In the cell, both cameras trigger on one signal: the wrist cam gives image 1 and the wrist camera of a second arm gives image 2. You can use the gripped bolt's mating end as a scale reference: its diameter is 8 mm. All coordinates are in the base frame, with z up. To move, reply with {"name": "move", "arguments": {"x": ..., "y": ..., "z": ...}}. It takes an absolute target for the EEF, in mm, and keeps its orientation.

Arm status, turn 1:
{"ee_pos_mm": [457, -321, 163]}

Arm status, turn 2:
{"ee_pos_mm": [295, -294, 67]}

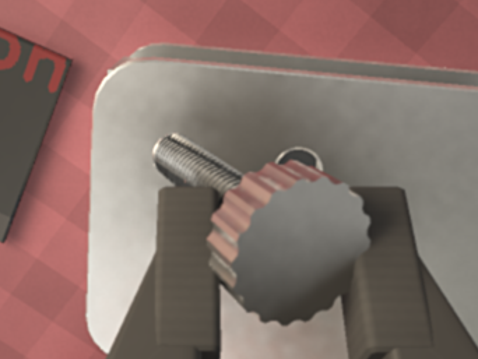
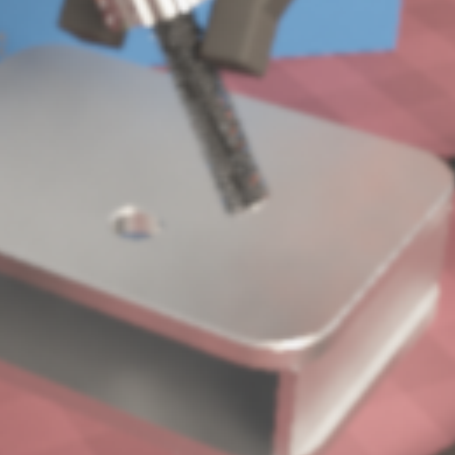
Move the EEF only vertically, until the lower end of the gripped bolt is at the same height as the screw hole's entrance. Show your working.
Now at [295, -294, 67]
Move by [0, 0, -16]
x: 295 + 0 = 295
y: -294 + 0 = -294
z: 67 - 16 = 51
Answer: {"name": "move", "arguments": {"x": 295, "y": -294, "z": 51}}
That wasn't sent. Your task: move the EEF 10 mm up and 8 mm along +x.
{"name": "move", "arguments": {"x": 303, "y": -294, "z": 77}}
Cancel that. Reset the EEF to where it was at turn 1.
{"name": "move", "arguments": {"x": 457, "y": -321, "z": 163}}
